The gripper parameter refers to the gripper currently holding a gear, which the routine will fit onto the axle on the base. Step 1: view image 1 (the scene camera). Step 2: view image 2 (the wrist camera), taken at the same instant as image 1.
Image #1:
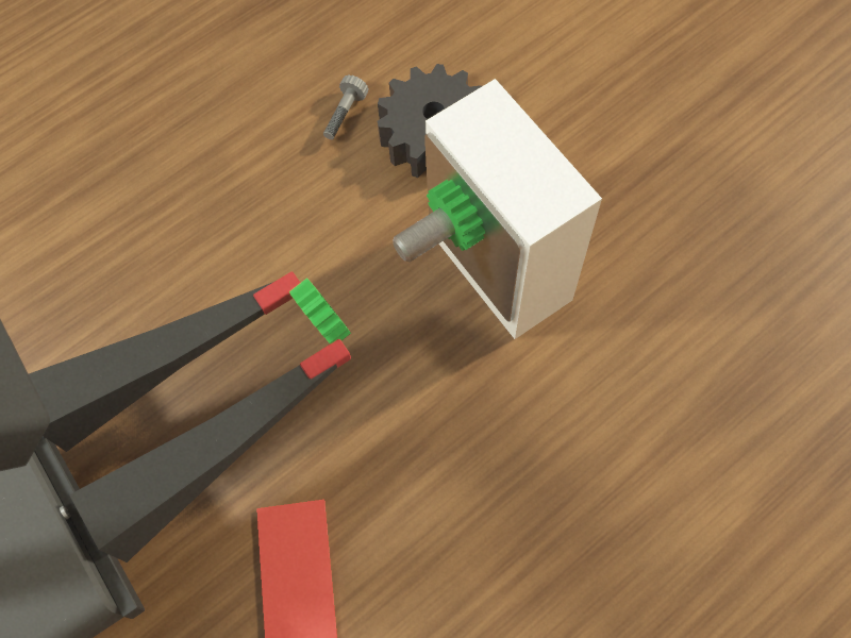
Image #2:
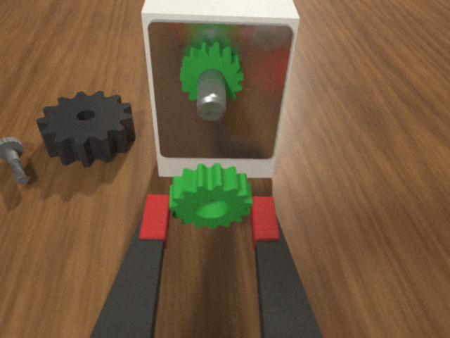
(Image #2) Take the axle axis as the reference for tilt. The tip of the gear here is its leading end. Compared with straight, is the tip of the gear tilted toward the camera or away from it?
The tip is tilted 10° toward the camera.

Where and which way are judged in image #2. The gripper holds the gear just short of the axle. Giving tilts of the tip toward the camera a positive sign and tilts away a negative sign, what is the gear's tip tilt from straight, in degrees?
+10°

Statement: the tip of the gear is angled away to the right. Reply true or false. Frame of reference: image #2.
false

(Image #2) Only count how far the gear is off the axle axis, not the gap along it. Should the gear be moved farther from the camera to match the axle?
No

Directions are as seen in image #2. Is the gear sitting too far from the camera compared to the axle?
Yes

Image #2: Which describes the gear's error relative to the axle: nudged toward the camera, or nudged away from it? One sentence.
It's nudged away from the camera.
